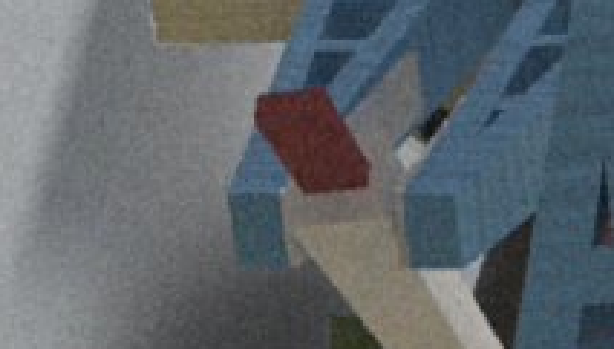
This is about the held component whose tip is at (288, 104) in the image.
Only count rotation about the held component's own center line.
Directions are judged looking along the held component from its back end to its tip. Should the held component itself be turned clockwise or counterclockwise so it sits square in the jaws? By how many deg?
7° counterclockwise

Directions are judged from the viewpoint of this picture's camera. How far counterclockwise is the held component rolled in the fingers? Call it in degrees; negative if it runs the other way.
7

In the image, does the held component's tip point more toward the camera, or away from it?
toward
